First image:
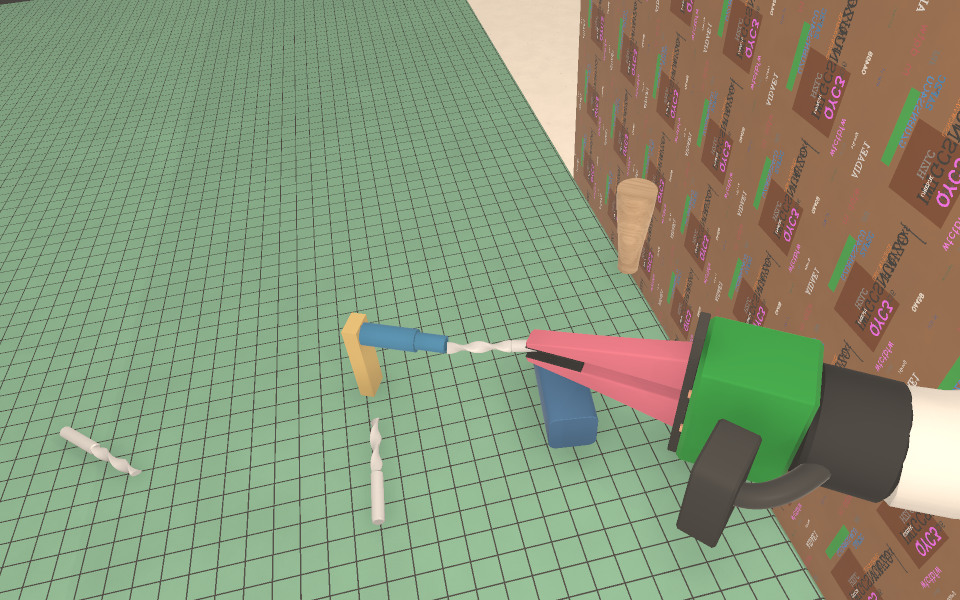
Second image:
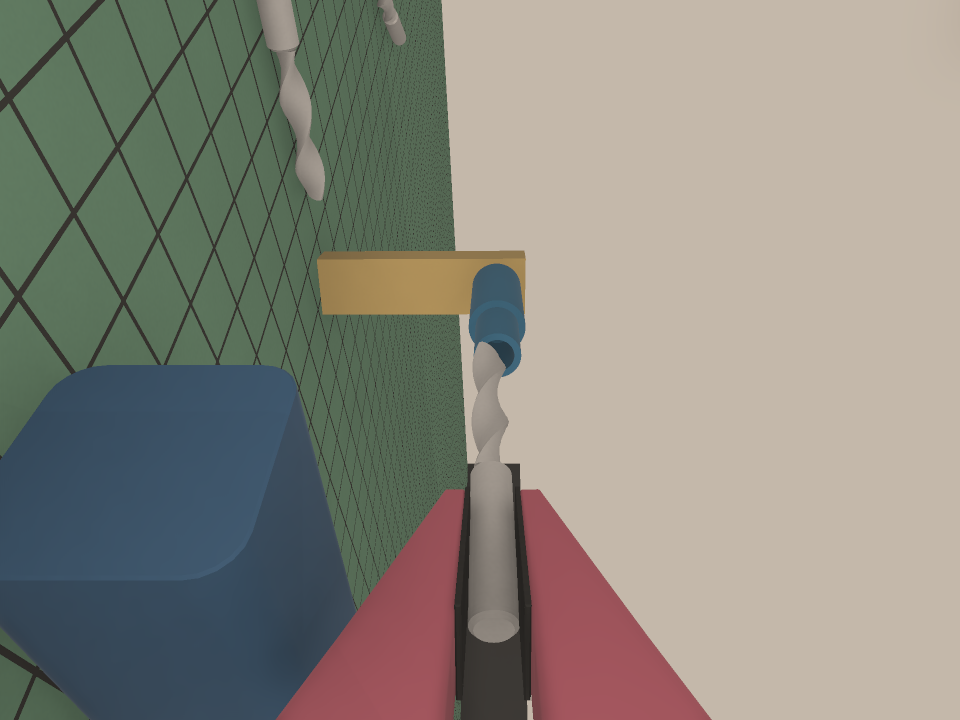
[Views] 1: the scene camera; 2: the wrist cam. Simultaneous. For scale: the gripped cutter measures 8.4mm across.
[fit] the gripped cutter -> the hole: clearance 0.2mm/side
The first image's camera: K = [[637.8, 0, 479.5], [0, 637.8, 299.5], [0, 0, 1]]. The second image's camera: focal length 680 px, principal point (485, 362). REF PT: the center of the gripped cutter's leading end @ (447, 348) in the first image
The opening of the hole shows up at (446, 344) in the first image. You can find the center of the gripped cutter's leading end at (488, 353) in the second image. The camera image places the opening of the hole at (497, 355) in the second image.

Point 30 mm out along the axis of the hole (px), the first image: (488, 350)
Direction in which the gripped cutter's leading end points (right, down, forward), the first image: [-1.00, 0.04, 0.08]
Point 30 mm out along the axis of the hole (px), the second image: (498, 409)
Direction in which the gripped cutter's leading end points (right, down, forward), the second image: [-0.01, -0.57, 0.82]
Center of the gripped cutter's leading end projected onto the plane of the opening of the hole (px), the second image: (488, 352)
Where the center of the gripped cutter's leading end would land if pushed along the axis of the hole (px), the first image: (446, 347)
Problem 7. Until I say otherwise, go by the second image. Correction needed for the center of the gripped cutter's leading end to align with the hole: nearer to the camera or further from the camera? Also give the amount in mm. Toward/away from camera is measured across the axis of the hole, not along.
Further, 1 mm
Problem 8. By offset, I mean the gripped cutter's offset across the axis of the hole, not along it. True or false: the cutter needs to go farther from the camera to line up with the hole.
True
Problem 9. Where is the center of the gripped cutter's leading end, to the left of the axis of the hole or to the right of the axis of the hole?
Left
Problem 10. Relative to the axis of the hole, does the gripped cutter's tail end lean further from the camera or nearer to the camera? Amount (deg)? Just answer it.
Further, 11.3°
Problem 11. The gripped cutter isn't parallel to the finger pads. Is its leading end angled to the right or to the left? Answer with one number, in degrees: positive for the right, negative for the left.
-0.7
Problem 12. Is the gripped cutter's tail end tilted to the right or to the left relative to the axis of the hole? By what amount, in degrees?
Right, 0.9°
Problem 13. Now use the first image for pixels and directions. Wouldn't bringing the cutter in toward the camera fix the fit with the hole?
Yes
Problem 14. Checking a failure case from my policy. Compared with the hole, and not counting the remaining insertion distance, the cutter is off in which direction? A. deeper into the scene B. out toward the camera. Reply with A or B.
A
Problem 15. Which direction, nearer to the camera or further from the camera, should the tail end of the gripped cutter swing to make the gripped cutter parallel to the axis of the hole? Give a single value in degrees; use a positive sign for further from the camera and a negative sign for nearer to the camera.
-6.8
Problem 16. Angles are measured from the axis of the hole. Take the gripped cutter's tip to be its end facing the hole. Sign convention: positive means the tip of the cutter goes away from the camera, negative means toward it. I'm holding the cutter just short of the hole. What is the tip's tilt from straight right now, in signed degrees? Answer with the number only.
-6.8
